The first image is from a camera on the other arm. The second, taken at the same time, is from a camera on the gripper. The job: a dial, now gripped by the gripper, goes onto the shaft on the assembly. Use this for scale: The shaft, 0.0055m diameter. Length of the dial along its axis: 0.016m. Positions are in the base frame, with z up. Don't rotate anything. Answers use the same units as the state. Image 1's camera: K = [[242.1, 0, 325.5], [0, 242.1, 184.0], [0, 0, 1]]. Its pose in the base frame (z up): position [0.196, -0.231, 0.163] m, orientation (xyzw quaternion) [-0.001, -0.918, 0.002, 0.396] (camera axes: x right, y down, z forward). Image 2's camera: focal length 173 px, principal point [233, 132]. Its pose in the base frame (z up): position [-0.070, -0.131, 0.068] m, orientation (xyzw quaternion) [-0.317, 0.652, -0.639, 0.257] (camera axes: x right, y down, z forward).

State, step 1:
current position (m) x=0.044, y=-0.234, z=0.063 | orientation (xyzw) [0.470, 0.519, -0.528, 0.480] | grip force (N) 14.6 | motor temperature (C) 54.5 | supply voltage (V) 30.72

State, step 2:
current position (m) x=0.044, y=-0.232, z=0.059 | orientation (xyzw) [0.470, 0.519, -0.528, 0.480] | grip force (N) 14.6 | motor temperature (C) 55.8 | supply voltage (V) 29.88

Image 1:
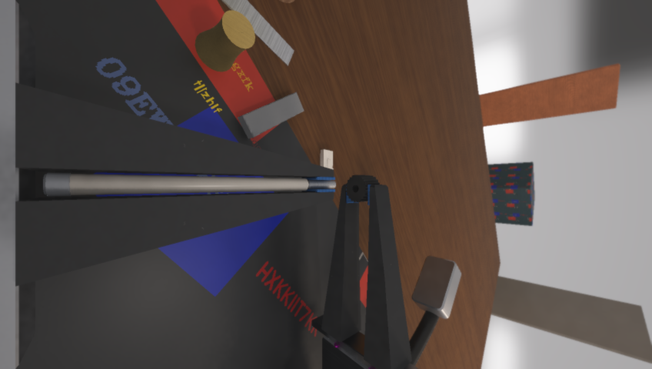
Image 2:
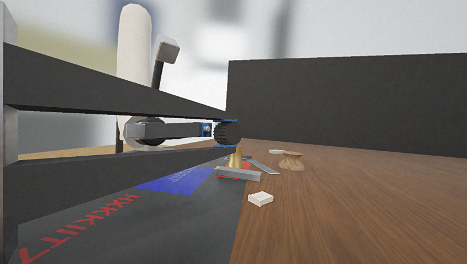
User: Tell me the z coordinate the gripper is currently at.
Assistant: 0.059

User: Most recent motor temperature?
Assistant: 55.8 C

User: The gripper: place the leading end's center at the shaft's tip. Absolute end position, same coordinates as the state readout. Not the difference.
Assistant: x=0.070, y=-0.235, z=0.061
